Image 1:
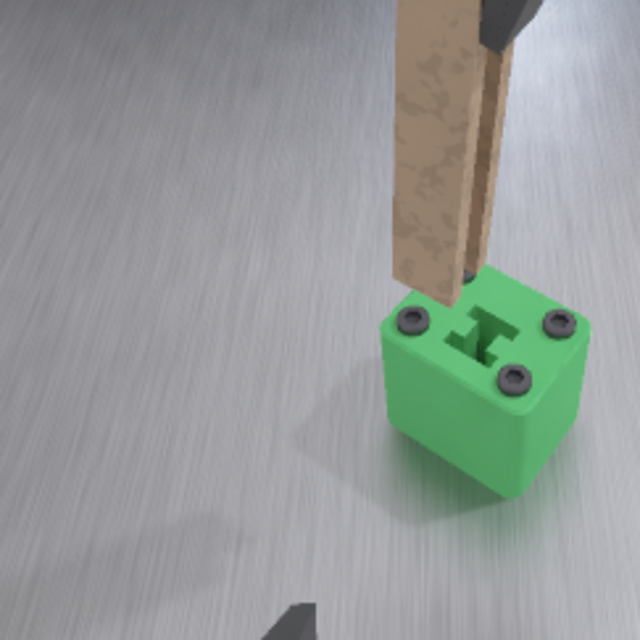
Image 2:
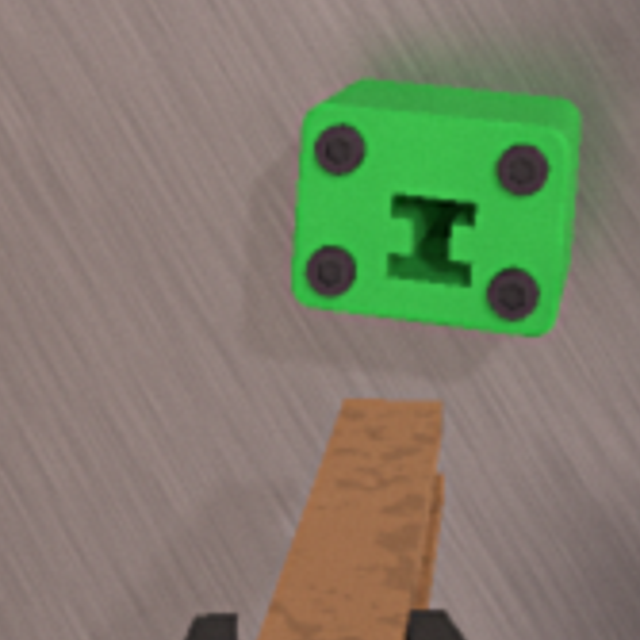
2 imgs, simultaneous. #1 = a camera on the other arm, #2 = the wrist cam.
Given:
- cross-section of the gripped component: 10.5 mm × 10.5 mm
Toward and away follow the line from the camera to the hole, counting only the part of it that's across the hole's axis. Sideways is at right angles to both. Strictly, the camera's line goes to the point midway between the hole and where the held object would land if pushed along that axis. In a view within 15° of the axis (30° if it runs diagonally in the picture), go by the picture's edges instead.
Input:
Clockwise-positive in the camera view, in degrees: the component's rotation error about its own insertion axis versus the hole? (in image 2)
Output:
-5°
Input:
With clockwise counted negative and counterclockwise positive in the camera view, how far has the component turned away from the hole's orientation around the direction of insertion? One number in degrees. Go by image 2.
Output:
+5°
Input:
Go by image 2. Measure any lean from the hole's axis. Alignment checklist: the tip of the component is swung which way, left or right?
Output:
left
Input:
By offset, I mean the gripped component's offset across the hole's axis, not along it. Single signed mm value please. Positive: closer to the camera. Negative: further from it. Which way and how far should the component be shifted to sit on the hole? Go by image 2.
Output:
13
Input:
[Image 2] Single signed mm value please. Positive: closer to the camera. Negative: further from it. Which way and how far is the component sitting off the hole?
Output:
-13
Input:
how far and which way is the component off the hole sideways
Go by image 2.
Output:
8 mm right
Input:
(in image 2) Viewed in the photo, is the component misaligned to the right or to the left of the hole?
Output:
Right
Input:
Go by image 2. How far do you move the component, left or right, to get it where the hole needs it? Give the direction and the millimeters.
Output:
8 mm left
